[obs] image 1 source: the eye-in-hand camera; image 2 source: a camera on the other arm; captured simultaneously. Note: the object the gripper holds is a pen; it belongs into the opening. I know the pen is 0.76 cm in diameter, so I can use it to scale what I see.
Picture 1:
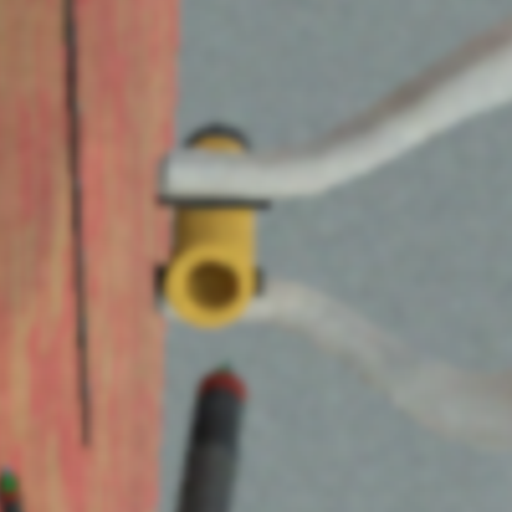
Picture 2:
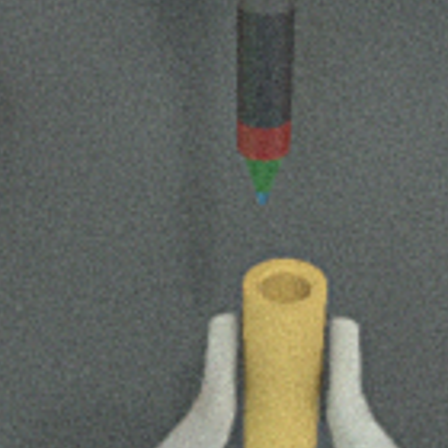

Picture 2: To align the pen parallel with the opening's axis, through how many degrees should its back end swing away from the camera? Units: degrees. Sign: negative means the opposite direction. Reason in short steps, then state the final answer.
If it were straight, the pen would be seen about 56° from end-on
It's seen about 59° from end-on
Its back end leans 59 - 56 = 3° away from the camera, so its leading end points toward the camera
Answer: -3
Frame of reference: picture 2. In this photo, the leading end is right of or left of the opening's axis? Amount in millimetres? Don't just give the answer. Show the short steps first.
Leading end at (262, 203), opening at (285, 284)
Gap along the axis ≈ 17.7 mm
Pushed straight in, it lands at (261, 295)
Its miss has a component of 22.9 px left
Scale that way ≈ 6.11 px/mm
Offset = 22.9 / 6.11 = 3.7 mm
Answer: Left, 3.7 mm
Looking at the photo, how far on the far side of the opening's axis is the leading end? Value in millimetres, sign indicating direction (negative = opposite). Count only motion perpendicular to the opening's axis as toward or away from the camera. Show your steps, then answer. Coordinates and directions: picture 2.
Picture 2: leading end at (262, 203), opening at (285, 284)
Picture 1: leading end at (225, 364), opening at (209, 287)
Let g be the gap along the axis, d the offset away from picture 2's camera, and s the offset to the right in picture 2
s ≈ -3.8 mm
In picture 2 it looks 11.9 mm out along the axis: 0.78 g + 0.62 d + 0.01 s = 11.9
In picture 1 it looks 3.1 mm across the axis (right is positive): -1.0 d - 0.01 s = 3.1
Solving: g = 17.7 mm, d = -3.1 mm
Answer: -3.1
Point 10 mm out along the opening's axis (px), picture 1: (208, 317)
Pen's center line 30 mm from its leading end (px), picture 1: (210, 468)
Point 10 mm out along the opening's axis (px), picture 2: (286, 234)
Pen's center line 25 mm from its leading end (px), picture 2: (265, 38)
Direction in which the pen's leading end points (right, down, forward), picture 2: [-0.01, 0.75, 0.66]
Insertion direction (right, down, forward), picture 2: [0.00, 0.71, 0.70]
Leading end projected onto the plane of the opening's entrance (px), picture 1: (227, 310)
